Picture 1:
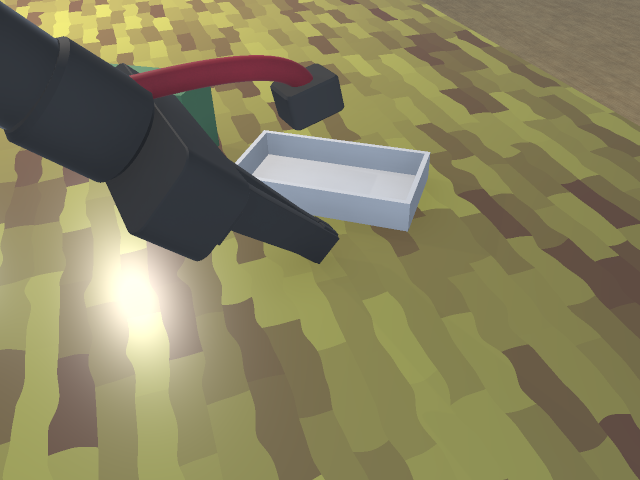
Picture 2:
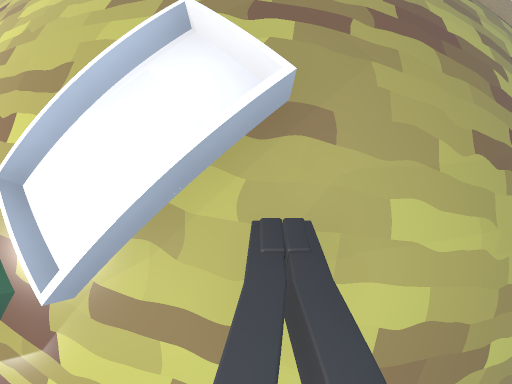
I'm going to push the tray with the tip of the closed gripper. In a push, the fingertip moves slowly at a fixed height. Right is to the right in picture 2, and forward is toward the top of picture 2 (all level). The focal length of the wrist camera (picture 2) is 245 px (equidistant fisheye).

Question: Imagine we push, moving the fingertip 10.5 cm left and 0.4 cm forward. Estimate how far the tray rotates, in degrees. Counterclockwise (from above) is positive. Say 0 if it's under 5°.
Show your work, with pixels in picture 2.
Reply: The push goes from (279, 244) to (57, 224).
In picture 2, it goes mostly left.
The center of mass is at (117, 137).
The push's line passes below the center of mass.
Pushing left, below the center of mass, turns it clockwise.
Answer: -26

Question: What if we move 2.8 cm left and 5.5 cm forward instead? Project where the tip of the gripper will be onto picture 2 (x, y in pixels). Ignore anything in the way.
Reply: (211, 113)

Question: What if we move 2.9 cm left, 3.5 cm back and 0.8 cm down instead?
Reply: (207, 324)
